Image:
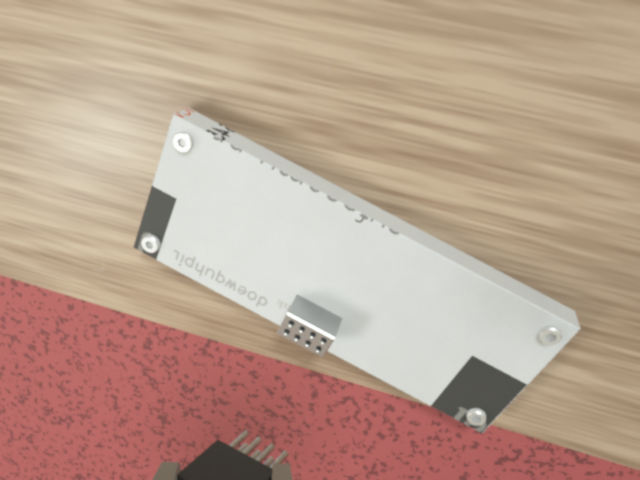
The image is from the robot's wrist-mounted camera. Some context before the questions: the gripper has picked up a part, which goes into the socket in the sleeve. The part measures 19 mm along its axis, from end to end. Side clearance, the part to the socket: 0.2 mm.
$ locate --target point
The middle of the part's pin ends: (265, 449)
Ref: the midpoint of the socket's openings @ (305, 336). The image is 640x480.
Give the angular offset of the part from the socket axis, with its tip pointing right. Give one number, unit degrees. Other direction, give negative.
18
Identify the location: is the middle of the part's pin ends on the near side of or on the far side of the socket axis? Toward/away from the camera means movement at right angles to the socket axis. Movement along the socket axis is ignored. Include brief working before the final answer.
Tip at (265, 449), socket at (305, 336)
Gap along the axis ≈ 42.8 mm
Pushed straight in, it lands at (313, 336)
Its miss has a component of 3.3 px to the near side
Scale that way ≈ 2.76 px/mm
Offset = 3.3 / 2.76 = 1.2 mm
So: near side
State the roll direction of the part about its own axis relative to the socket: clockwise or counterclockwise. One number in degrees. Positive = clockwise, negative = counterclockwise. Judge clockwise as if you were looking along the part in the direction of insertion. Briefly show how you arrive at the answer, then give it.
Across its tip, its midline runs from (244, 438) to (287, 460)
Matched to the socket, that would run from (246, 431) to (285, 468)
So it's rolled about 23° counterclockwise
So: -23
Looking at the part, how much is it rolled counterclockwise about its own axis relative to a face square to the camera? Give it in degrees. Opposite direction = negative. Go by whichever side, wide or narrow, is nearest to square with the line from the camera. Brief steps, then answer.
Across its tip, its midline runs from (244, 438) to (287, 460)
Square to the camera, that would run from (248, 429) to (283, 470)
So it's rolled about 31° counterclockwise
So: 31
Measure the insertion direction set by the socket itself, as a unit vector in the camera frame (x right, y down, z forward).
[0.25, -0.44, 0.86]
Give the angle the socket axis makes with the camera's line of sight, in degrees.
39°
